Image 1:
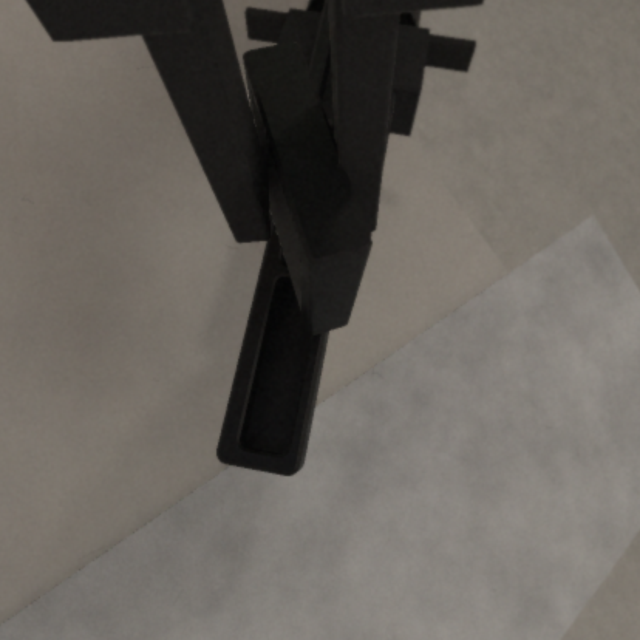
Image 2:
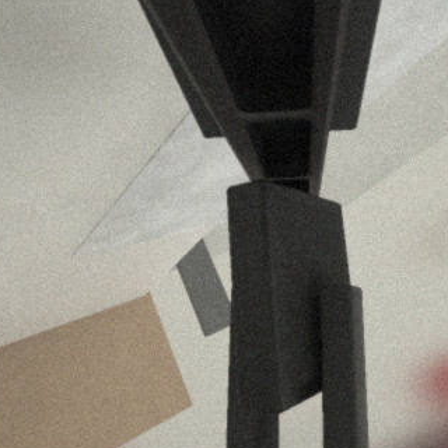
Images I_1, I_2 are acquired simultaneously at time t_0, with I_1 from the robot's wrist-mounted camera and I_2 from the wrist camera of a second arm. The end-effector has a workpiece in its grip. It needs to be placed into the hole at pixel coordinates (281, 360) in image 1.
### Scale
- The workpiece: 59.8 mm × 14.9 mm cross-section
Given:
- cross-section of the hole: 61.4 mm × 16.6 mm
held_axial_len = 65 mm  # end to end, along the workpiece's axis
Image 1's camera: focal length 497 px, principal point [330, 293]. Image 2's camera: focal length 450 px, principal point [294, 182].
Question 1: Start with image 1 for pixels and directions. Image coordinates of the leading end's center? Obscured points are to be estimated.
[304, 253]
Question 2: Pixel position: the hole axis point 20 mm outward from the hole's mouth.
[275, 349]
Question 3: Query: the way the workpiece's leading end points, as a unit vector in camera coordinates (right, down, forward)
[-0.05, 0.32, 0.95]
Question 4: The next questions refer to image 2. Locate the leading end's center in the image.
[291, 196]
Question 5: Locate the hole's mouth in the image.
[290, 194]
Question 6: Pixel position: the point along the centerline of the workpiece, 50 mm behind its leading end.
[304, 341]
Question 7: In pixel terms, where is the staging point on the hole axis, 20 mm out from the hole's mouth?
[293, 238]
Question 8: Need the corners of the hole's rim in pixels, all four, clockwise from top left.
[266, 180], [309, 178], [309, 203], [276, 205]
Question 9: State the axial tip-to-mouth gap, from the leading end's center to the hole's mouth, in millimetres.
7.6 mm
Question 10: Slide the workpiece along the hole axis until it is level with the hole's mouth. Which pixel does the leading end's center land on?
[289, 175]
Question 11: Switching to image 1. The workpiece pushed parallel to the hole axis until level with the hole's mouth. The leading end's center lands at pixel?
[305, 260]
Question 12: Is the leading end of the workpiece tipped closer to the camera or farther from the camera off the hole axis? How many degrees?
closer, 1 degree
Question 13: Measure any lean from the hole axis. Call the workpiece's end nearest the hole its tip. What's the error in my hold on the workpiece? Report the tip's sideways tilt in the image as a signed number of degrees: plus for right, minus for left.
-3°
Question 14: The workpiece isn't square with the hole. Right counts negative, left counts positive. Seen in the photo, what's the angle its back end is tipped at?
-3°
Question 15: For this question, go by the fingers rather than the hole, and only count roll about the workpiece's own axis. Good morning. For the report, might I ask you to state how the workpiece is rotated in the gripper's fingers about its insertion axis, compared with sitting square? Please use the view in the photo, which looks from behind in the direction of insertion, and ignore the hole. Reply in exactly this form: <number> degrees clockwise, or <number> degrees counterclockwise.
13 degrees counterclockwise
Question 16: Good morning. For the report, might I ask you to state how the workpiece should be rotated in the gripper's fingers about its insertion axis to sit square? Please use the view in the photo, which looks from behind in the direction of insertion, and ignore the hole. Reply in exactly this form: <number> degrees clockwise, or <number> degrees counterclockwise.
13 degrees clockwise
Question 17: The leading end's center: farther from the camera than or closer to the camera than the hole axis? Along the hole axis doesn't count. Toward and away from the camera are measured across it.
farther
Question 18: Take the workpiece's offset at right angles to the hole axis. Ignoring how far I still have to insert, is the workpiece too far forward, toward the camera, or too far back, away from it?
It's too far back.
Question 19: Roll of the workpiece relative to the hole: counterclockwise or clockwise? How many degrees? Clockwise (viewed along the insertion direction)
counterclockwise, 28 degrees
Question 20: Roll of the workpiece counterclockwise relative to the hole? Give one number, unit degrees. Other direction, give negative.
28
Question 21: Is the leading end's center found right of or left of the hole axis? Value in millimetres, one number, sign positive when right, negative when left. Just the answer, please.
17.5
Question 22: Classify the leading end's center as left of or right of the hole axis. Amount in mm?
right, 17.5 mm
